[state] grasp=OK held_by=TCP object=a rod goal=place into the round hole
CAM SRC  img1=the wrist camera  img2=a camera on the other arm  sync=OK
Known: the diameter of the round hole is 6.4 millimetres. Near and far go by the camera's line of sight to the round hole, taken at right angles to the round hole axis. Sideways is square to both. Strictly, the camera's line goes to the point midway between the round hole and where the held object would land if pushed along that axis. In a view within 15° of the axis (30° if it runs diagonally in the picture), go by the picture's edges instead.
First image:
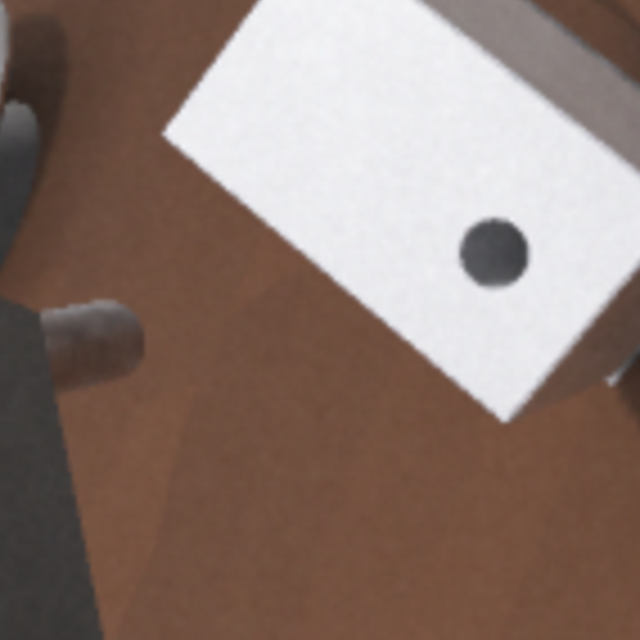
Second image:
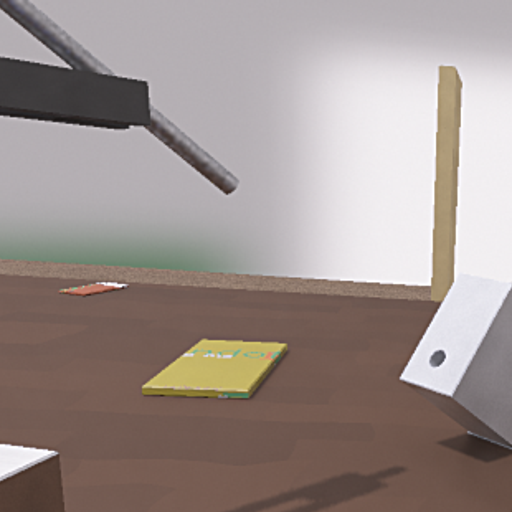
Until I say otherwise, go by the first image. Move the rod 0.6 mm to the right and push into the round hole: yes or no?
Yes. It's already straight, so go ahead.
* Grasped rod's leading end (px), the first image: (108, 341)
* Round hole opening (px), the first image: (494, 254)
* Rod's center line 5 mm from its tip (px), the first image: (75, 348)
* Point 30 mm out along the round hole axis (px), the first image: (398, 274)
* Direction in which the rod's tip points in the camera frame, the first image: [0.49, -0.11, 0.86]
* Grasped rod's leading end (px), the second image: (231, 186)
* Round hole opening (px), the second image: (437, 358)
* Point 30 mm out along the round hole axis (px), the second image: (381, 311)
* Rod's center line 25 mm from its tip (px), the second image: (146, 115)
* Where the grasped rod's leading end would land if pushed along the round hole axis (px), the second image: (436, 357)
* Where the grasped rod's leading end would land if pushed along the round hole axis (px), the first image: (488, 258)
